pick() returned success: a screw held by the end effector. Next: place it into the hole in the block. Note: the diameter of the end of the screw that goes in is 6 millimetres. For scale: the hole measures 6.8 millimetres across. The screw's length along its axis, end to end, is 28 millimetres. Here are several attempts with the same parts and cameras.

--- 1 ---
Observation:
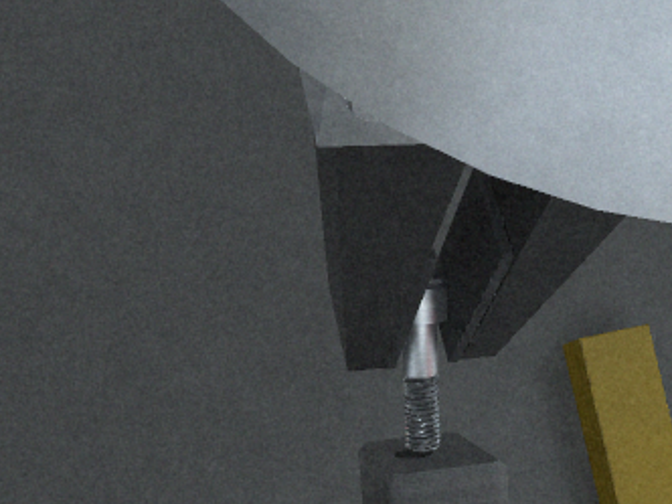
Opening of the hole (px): (413, 453)

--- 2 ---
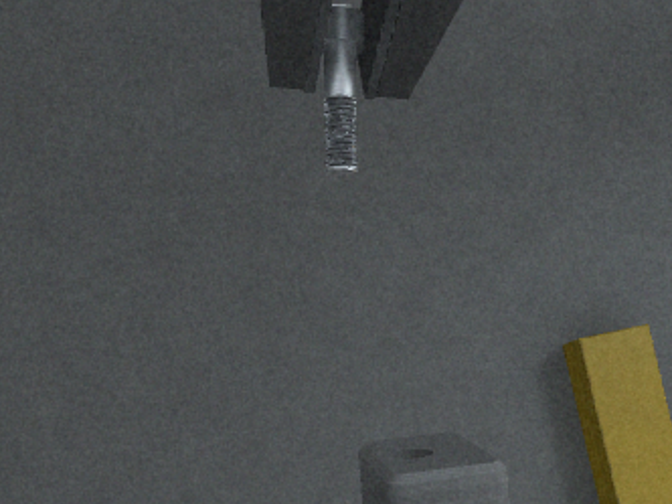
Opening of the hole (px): (413, 453)

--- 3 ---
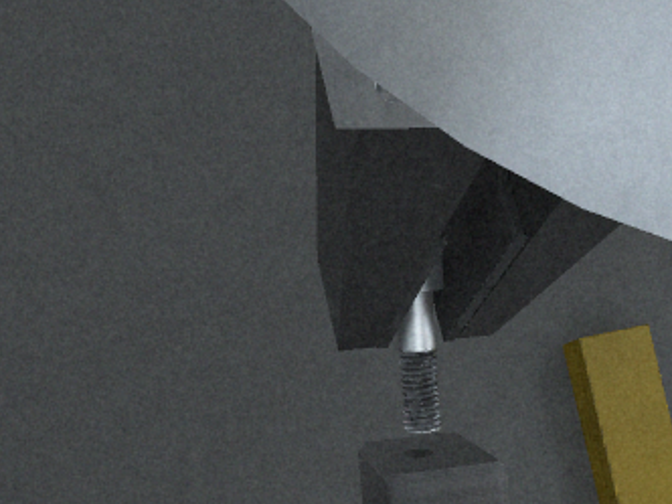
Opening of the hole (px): (413, 453)

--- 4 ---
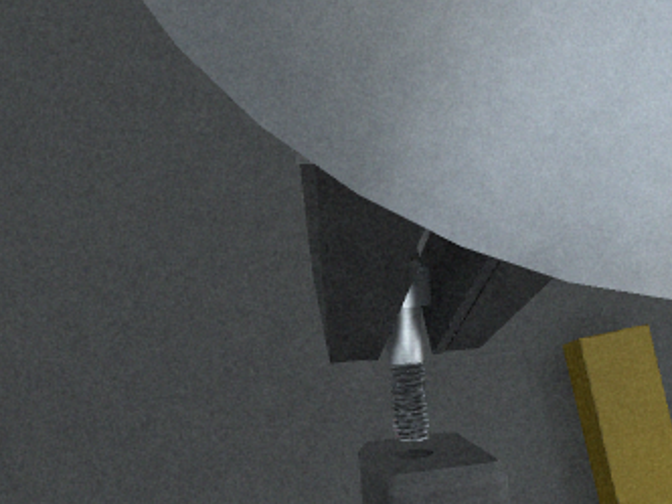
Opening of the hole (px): (413, 453)

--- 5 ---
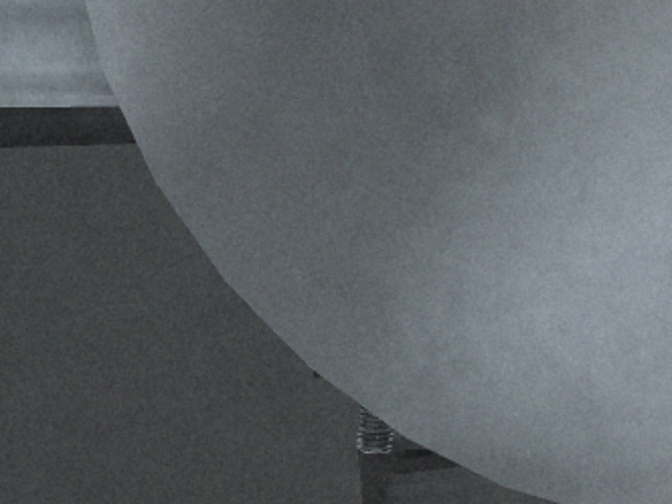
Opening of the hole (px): (413, 453)

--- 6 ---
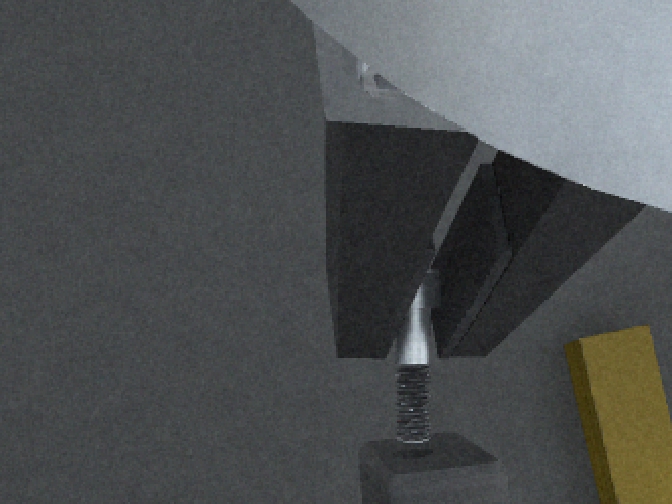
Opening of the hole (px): (413, 453)

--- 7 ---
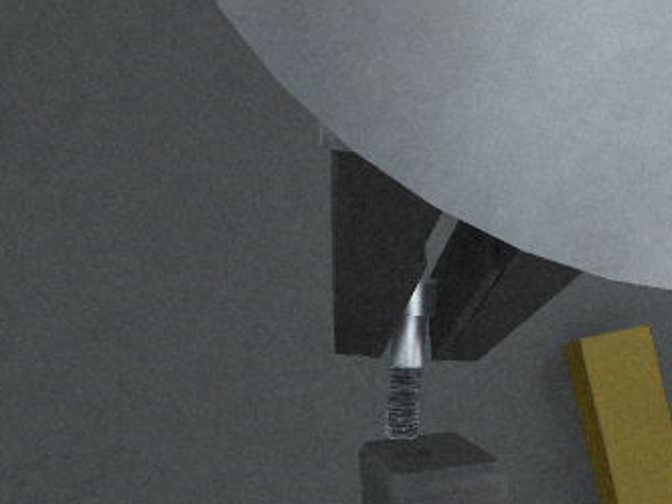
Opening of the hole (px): (413, 453)

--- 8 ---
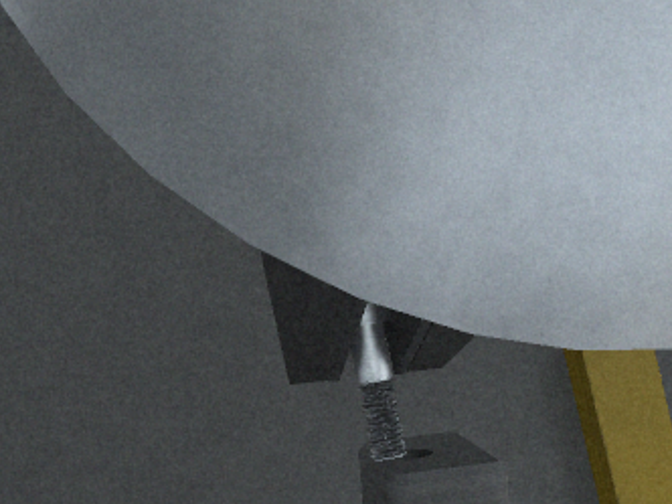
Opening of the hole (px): (413, 453)
